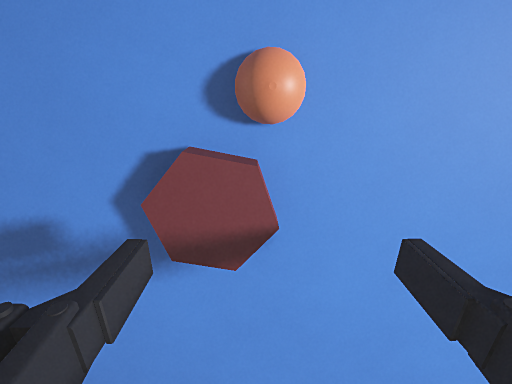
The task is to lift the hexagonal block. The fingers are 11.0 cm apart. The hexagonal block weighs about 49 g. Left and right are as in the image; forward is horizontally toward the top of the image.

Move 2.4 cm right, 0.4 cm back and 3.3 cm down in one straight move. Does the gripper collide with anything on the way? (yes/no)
yes

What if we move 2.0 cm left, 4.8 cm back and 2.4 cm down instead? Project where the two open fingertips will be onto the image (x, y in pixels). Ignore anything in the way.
[146, 299] and [326, 298]
